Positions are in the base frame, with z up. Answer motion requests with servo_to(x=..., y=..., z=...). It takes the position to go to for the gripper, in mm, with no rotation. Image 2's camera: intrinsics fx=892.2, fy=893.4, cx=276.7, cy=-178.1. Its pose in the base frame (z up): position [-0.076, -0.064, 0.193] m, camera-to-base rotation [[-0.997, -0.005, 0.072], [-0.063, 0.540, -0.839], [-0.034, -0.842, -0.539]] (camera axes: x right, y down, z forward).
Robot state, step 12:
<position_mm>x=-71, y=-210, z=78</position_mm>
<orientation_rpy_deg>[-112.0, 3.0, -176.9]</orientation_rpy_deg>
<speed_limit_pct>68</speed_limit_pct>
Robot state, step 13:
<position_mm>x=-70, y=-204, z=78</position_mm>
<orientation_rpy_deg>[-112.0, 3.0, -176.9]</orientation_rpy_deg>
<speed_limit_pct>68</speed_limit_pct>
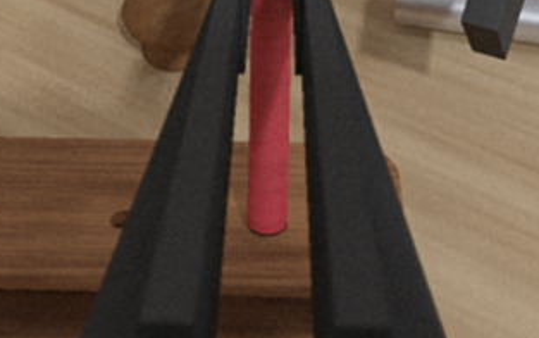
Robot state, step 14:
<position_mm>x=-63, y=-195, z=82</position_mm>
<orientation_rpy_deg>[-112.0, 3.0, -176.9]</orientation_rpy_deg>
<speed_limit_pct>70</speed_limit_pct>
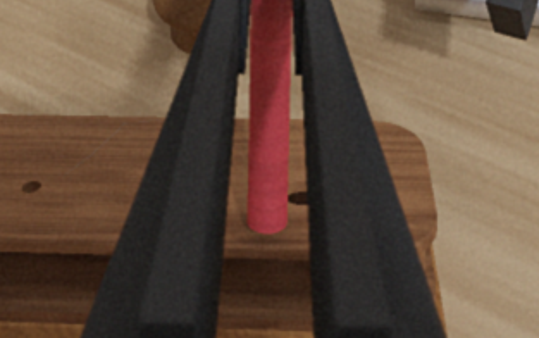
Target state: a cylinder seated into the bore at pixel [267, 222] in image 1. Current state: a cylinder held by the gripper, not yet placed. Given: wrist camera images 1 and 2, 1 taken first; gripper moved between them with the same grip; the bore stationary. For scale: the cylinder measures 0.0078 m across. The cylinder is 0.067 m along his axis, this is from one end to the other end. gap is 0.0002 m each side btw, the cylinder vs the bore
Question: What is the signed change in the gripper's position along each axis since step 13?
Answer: x=7, y=9, z=4
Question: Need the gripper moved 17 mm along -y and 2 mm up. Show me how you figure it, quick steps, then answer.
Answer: Now at x=-63, y=-195, z=82
Move by x=0, y=-17, z=2
x: -63 + 0 = -63
y: -195 - 17 = -212
z: 82 + 2 = 84
Answer: servo_to(x=-63, y=-212, z=84)
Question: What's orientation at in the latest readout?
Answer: [-112.0, 3.0, -176.9]
